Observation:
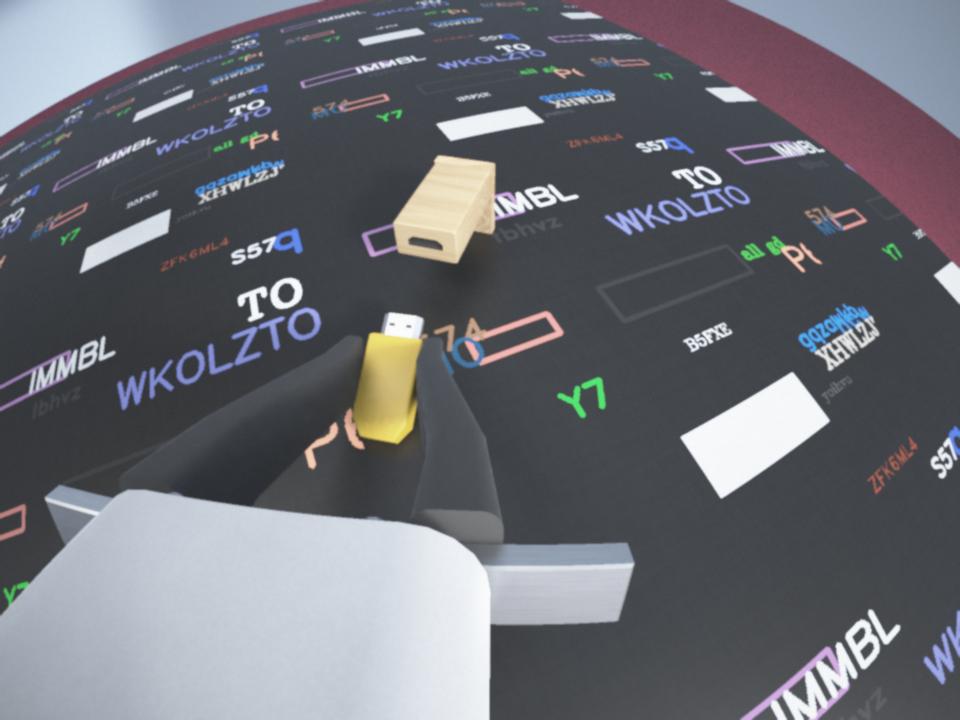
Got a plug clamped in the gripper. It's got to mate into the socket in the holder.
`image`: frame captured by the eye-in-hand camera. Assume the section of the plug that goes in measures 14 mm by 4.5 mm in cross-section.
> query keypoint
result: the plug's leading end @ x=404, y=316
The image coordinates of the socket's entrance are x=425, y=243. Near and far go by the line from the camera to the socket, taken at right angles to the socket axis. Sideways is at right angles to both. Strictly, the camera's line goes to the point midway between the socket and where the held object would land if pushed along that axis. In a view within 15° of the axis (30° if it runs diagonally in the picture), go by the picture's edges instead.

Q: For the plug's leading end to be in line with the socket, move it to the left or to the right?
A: left
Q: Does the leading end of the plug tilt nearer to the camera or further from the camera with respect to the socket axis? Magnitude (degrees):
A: nearer, 16 degrees
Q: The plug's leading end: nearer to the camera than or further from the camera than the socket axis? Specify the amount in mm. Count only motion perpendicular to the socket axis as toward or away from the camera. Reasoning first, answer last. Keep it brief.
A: Leading end at x=404, y=316, socket at x=425, y=243
Gap along the axis ≈ 29.7 mm
Pushed straight in, it lands at x=433, y=261
Its miss has a component of 12.0 px further from the camera
Scale that way ≈ 1.74 px/mm
Offset = 12.0 / 1.74 = 6.9 mm
Answer: further, 6.9 mm
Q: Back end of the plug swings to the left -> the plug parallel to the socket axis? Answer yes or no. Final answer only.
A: yes
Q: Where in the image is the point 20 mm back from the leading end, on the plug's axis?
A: x=392, y=370
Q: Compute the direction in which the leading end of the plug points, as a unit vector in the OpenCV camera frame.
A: [0.16, -0.96, 0.25]
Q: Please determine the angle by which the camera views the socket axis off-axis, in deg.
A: 47 degrees
